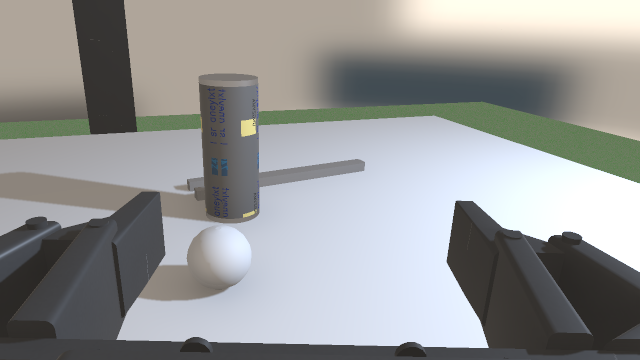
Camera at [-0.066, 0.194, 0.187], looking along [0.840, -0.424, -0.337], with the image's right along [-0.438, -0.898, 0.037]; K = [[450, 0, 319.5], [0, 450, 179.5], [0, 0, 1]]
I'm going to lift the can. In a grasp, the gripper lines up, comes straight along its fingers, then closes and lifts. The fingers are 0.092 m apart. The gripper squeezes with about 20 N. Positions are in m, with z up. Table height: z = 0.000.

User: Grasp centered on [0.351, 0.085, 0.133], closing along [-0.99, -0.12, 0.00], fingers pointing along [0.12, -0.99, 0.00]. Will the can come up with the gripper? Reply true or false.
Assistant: true
